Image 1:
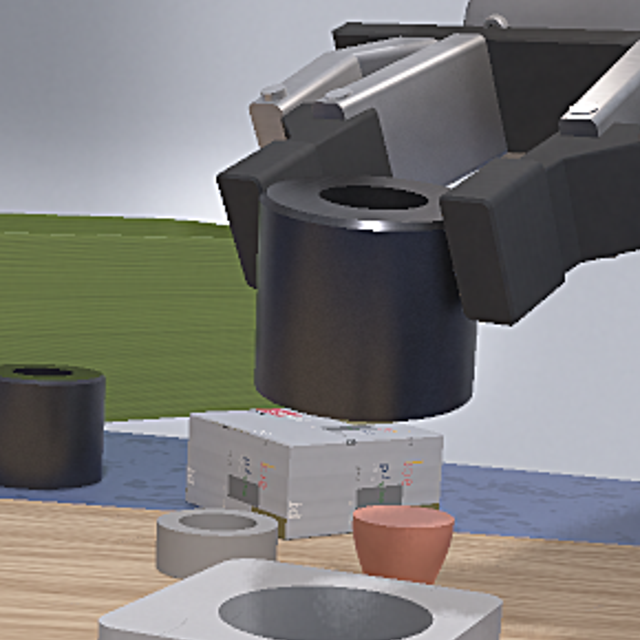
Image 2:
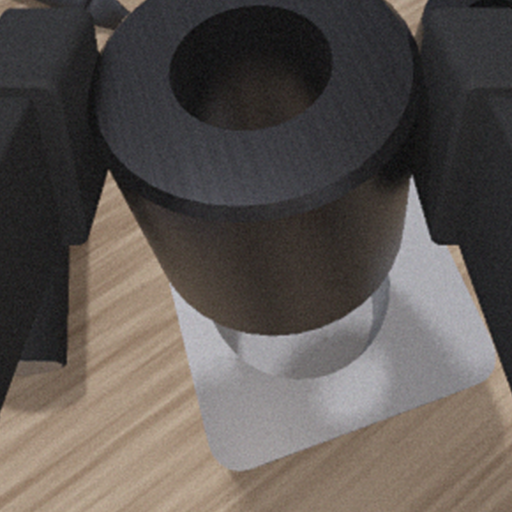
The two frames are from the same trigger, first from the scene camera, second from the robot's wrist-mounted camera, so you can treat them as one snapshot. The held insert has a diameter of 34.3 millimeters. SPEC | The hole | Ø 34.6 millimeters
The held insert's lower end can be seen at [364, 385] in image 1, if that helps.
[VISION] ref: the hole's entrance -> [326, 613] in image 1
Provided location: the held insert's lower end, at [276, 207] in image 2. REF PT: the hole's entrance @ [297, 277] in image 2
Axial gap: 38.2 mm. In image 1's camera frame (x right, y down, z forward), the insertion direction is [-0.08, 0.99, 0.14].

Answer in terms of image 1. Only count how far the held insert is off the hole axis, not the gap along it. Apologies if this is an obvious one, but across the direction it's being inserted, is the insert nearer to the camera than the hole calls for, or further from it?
nearer
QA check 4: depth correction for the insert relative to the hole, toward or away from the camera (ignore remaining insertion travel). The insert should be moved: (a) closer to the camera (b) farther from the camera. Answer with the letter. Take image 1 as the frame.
b
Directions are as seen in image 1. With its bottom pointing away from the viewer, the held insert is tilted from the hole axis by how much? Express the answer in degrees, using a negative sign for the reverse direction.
10
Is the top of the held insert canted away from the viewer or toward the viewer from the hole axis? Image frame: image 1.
Toward
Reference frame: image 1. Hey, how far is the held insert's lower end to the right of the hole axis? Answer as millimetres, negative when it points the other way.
4
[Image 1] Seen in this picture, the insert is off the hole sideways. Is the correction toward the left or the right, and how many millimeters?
Toward the left, 4 mm
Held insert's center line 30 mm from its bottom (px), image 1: [373, 198]
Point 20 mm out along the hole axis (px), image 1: [334, 493]
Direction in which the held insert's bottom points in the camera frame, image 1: [-0.09, 0.94, 0.32]
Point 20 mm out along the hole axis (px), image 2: [303, 245]
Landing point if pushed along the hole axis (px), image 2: [271, 278]
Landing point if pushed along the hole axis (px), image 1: [349, 619]
